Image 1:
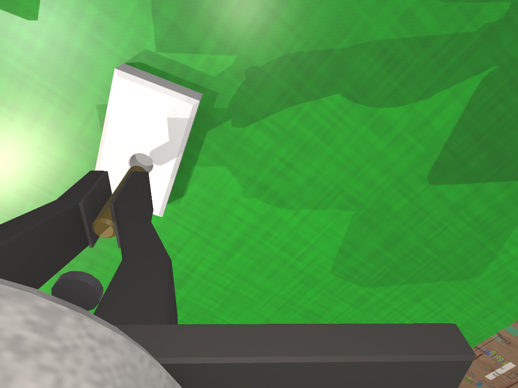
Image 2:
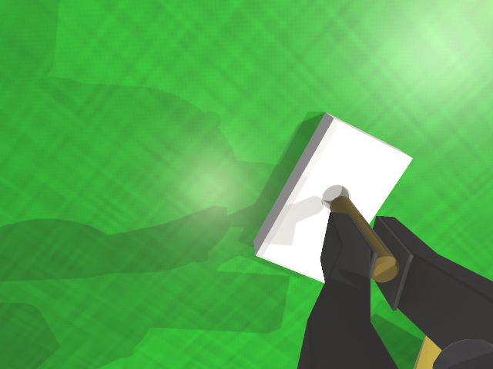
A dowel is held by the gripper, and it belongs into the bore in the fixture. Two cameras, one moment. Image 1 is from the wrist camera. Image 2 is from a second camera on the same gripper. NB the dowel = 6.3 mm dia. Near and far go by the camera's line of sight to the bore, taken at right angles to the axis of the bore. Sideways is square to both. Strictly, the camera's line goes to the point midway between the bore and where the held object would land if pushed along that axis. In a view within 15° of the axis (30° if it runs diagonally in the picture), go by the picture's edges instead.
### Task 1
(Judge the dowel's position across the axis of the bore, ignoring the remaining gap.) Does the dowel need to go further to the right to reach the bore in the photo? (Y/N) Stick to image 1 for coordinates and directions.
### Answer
N
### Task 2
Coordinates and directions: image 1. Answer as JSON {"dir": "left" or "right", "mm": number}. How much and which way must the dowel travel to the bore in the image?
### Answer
{"dir": "left", "mm": 0.7}
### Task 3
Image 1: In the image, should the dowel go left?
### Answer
Yes
